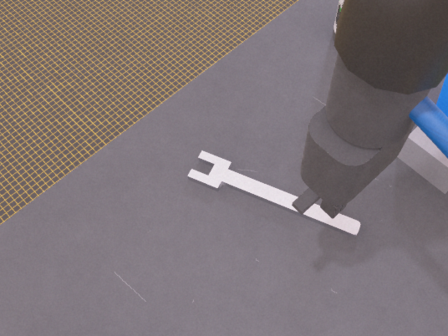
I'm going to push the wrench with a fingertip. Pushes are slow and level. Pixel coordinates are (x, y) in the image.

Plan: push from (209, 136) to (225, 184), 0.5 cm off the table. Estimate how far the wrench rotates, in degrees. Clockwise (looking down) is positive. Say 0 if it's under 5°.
-19
